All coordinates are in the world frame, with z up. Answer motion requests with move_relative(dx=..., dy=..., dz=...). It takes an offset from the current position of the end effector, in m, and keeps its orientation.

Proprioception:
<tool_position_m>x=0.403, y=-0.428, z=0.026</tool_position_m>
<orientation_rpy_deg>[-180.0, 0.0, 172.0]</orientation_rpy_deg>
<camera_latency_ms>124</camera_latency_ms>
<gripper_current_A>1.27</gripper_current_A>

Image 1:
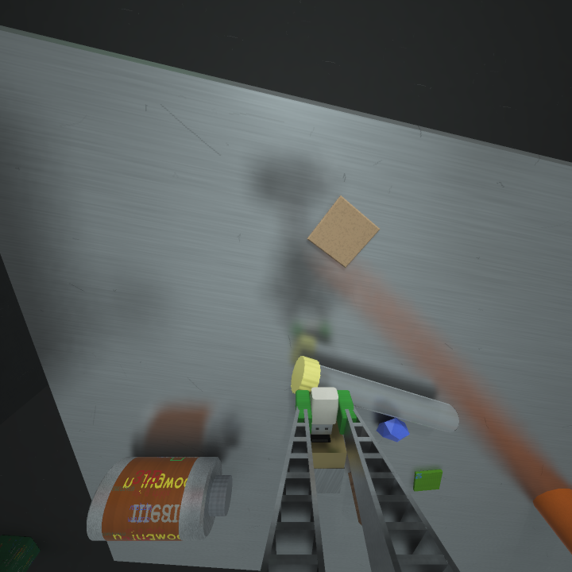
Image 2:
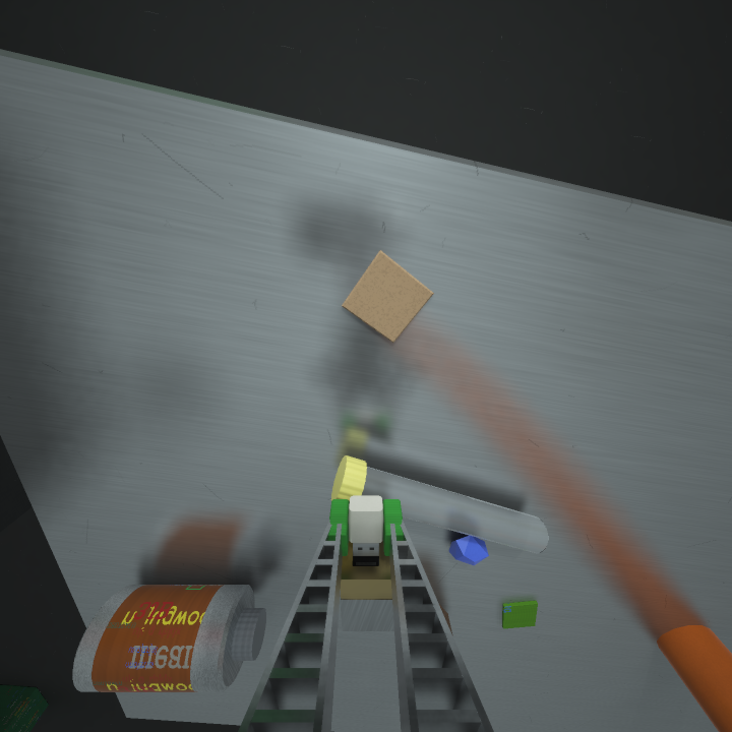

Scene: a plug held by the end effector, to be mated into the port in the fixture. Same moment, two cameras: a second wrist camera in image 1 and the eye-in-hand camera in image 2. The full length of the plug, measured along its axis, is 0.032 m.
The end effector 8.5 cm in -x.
move_relative(dx=-0.085, dy=0.000, dz=0.000)
